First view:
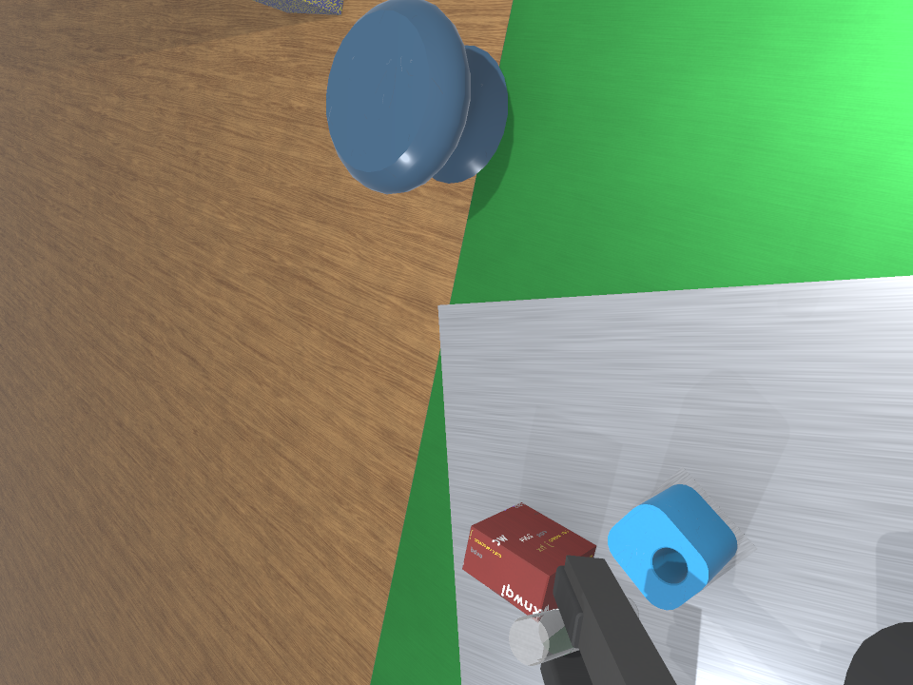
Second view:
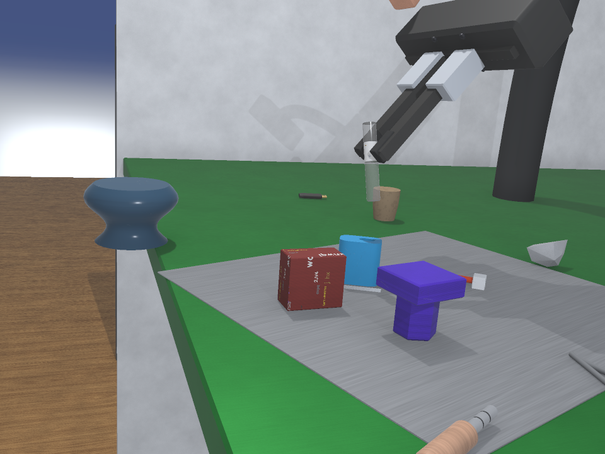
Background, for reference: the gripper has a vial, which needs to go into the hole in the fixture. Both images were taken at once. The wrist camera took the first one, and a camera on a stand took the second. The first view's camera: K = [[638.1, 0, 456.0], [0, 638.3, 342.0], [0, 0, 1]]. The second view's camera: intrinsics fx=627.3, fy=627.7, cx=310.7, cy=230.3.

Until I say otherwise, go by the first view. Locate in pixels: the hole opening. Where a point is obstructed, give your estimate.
[669, 566]
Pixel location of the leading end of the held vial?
[623, 613]
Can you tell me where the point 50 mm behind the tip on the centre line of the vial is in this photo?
[549, 634]
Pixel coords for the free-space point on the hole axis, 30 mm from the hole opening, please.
[633, 596]
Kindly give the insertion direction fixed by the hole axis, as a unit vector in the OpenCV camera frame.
[0.62, -0.03, 0.78]
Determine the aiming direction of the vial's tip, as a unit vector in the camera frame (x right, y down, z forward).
[0.57, 0.23, 0.79]
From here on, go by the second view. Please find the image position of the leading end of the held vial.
[373, 200]
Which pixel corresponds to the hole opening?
[367, 239]
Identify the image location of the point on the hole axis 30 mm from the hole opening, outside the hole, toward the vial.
[370, 201]
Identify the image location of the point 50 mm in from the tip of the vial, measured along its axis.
[370, 137]
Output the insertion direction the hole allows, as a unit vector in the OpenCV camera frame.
[-0.08, 0.98, 0.17]
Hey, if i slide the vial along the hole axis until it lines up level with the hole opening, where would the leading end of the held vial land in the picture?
[369, 240]
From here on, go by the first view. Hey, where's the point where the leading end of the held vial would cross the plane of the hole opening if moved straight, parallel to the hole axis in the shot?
[661, 579]
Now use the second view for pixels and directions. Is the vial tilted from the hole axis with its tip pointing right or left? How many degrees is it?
Right, 9°
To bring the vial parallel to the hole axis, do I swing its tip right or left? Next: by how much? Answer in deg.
Left, 9°
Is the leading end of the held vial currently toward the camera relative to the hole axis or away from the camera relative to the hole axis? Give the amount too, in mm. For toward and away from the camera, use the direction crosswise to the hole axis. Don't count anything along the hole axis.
Toward, 6 mm
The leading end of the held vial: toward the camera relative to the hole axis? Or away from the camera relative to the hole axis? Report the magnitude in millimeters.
Toward, 6 mm
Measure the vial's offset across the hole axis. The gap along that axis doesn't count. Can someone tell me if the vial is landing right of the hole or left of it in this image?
It's landing right of it.
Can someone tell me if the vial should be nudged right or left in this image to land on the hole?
It should be nudged left.
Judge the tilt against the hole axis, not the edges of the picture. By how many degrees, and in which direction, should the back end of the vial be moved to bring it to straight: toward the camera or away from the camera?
13°, toward the camera
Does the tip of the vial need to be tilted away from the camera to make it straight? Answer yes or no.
yes
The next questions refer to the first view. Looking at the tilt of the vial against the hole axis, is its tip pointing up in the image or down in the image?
Down
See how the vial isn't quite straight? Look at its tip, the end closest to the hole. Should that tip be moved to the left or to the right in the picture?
Right
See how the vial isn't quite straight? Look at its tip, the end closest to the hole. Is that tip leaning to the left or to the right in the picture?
Left
